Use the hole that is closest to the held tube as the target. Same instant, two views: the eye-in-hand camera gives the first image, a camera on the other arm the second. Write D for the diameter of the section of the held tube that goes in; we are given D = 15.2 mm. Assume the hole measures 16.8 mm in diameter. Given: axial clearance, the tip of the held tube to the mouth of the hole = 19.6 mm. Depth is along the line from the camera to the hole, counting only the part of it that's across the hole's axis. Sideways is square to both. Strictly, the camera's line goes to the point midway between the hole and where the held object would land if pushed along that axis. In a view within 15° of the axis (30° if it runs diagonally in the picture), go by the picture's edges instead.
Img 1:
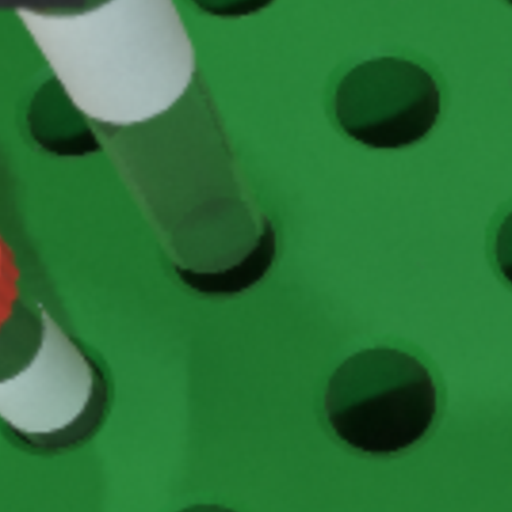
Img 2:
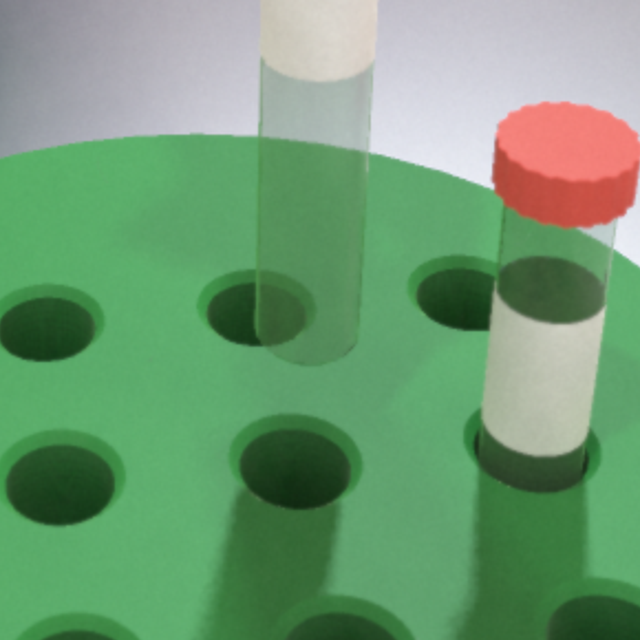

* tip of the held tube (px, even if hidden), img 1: (211,227)
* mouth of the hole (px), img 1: (220,241)
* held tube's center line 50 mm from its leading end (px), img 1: (128,65)
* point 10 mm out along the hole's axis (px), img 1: (208,217)
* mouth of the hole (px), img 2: (295,460)
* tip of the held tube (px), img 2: (306,334)
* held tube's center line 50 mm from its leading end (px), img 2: (317,49)
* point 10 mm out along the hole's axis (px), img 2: (296,411)
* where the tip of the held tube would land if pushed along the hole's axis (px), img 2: (303,431)
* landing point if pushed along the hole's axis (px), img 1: (234,275)
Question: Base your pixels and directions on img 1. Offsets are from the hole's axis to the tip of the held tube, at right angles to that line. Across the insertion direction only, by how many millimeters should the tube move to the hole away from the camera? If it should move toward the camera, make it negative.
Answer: +6 mm
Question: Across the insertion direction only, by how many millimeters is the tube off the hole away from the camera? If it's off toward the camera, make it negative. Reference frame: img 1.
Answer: -6 mm
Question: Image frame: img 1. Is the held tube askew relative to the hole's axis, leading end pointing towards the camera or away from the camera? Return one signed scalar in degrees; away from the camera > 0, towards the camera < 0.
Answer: 0
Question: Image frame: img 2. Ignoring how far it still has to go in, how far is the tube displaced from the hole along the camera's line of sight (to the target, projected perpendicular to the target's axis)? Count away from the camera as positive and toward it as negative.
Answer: +6 mm
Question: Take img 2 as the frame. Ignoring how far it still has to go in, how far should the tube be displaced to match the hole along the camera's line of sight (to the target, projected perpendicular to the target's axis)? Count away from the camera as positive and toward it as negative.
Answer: -6 mm
